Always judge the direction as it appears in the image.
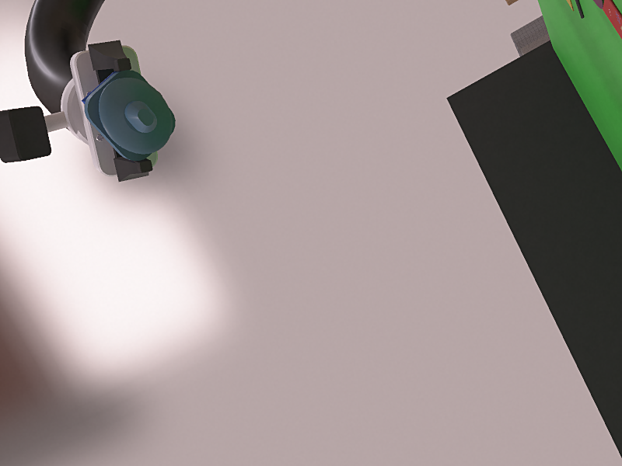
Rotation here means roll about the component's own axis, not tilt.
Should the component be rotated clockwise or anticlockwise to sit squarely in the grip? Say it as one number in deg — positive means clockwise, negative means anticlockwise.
30
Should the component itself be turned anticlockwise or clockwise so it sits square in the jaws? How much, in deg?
Clockwise, 30 deg
